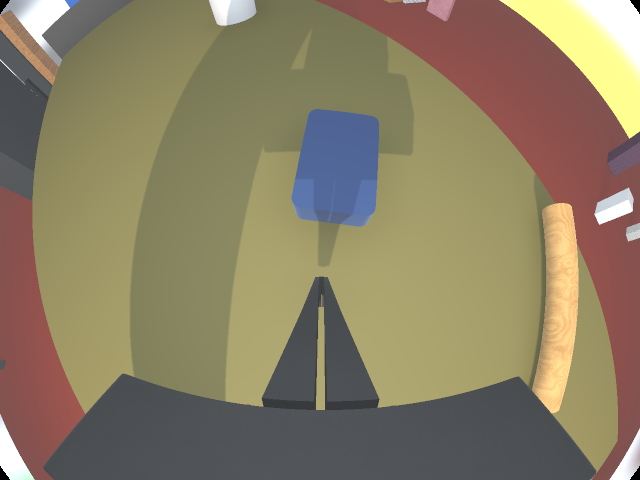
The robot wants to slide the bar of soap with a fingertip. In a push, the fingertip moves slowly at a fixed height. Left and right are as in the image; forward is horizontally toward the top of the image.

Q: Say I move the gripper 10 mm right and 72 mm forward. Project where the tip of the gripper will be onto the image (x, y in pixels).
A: [335, 184]

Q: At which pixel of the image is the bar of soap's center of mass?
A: [338, 164]

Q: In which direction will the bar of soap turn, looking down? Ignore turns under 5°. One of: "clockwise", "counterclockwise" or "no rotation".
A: no rotation
